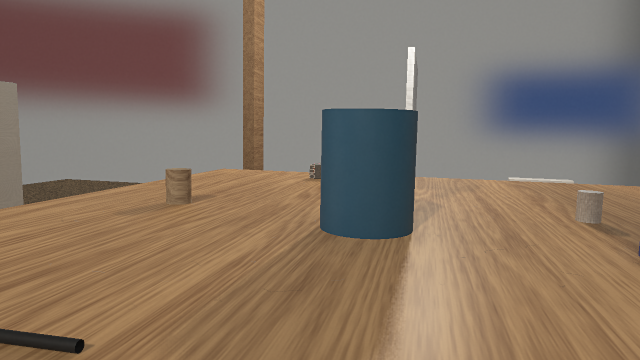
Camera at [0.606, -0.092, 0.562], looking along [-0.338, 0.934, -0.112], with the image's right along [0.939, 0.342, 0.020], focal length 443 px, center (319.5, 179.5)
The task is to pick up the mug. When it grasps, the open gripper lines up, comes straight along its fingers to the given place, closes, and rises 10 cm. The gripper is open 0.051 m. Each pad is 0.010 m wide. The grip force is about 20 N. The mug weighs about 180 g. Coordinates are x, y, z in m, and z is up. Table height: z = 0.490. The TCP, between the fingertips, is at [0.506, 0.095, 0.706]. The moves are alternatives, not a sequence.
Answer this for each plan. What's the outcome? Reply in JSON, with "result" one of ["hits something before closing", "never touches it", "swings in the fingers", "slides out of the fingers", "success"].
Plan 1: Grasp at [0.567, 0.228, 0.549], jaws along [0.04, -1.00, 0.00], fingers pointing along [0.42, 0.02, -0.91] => {"result": "hits something before closing"}
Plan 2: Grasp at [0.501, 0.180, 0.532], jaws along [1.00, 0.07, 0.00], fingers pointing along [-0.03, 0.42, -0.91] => {"result": "never touches it"}
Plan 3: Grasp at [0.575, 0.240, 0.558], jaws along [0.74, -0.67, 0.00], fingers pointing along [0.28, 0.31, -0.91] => {"result": "hits something before closing"}
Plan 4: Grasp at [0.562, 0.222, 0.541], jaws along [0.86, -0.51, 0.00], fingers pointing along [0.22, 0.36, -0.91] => {"result": "success"}
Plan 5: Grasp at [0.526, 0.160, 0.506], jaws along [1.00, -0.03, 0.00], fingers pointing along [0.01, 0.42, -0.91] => {"result": "never touches it"}
